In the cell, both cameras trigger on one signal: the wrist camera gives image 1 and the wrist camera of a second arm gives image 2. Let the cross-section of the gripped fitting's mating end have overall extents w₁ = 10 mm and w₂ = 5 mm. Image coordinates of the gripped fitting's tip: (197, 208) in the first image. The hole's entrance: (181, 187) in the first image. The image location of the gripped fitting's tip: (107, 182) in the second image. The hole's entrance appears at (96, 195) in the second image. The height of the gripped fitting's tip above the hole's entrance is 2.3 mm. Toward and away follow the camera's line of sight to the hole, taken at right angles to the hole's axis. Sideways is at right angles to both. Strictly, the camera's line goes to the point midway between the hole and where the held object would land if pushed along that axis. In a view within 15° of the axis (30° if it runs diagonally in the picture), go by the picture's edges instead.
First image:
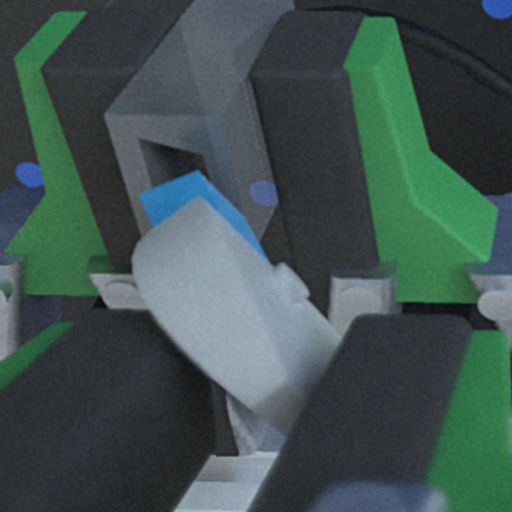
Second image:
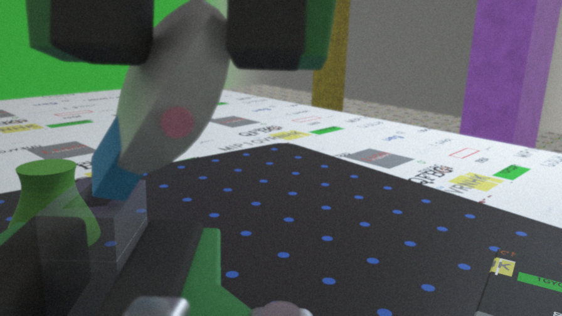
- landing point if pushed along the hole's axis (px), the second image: (108, 198)
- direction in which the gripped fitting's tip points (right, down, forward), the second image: [-0.57, 0.78, 0.27]
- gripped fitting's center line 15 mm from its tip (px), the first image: (246, 307)

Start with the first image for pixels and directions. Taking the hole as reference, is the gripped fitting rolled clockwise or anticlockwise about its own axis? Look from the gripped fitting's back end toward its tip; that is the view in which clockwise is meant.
anticlockwise
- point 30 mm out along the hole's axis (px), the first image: (29, 435)
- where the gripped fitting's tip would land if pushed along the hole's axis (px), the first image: (206, 193)
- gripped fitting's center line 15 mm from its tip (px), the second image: (159, 99)
